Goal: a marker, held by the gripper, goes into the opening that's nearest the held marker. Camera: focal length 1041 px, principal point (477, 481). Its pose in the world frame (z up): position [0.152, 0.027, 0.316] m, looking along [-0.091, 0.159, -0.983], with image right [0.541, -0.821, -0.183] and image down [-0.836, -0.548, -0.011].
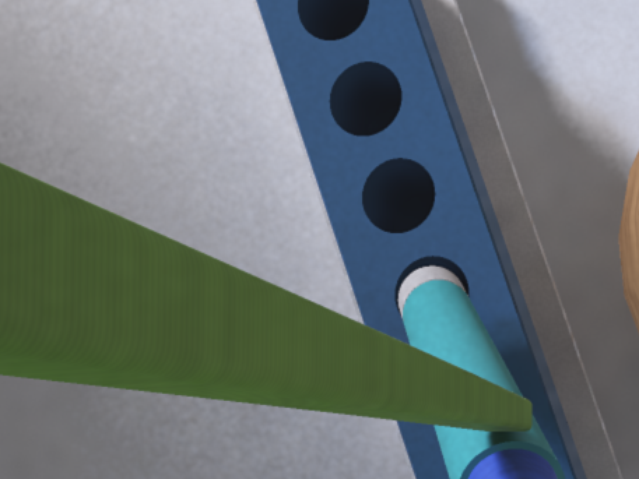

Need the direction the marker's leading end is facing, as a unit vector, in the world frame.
[0.18, 0.49, -0.85]
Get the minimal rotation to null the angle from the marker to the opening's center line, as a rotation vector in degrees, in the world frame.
[-29, 11, 0]
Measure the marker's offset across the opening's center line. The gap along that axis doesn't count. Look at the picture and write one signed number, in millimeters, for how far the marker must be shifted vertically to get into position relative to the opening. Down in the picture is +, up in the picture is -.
-2.7 mm
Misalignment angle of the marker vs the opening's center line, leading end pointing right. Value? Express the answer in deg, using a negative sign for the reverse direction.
-18
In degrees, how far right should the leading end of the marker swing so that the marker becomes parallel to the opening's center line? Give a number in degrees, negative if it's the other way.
18
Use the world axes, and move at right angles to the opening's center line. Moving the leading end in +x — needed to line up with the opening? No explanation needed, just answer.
Yes
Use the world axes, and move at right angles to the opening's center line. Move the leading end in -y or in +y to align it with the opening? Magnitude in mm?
+y, 3.0 mm
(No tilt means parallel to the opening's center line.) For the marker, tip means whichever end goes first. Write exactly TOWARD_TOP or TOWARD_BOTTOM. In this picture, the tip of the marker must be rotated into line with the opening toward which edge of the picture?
TOWARD_BOTTOM
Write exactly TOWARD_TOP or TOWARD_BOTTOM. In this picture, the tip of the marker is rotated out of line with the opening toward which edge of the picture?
TOWARD_TOP
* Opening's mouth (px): (431, 293)
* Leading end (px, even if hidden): (431, 298)
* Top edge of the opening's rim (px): (431, 255)
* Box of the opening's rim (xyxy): [394, 255, 469, 331]
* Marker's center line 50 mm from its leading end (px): (460, 369)
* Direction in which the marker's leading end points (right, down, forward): [-0.14, -0.41, 0.90]
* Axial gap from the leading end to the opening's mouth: 8.5 mm
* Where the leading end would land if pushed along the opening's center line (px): (439, 305)
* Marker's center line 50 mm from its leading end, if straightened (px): (366, 245)
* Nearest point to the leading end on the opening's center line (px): (423, 286)
